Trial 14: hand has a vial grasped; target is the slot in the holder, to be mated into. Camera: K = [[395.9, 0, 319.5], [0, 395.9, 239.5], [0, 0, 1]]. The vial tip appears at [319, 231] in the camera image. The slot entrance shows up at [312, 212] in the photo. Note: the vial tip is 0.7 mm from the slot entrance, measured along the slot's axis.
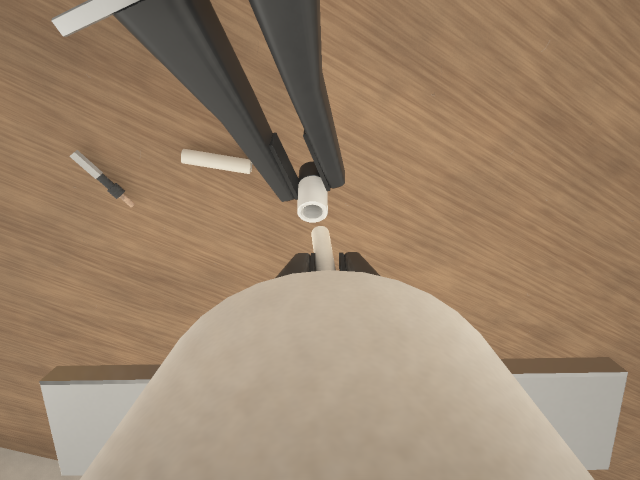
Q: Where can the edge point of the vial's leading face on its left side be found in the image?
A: [312, 232]
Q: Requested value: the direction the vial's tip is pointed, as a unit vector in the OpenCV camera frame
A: [-0.11, -0.71, 0.70]
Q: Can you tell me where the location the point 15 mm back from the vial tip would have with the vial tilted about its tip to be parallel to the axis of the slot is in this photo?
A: [320, 258]
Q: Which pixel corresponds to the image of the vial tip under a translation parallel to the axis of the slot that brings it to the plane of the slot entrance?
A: [319, 230]
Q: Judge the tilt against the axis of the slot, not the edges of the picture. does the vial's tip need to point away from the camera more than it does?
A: no
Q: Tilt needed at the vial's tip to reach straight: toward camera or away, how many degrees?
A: Toward, 5°
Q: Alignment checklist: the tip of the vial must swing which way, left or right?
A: right
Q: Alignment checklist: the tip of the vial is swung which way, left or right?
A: left
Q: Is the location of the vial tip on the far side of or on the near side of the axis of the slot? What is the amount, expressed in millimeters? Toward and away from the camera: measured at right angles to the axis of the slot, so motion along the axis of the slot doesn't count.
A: far side, 11.6 mm
